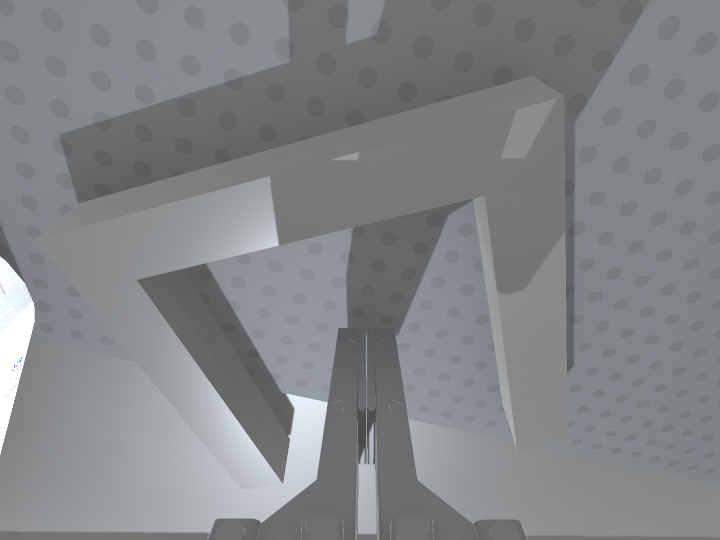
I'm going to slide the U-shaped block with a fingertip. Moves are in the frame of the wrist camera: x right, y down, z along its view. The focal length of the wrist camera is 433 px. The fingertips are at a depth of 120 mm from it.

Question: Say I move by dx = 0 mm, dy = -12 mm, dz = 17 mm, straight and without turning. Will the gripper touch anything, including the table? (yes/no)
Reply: yes

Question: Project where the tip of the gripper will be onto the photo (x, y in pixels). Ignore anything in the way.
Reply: (366, 307)
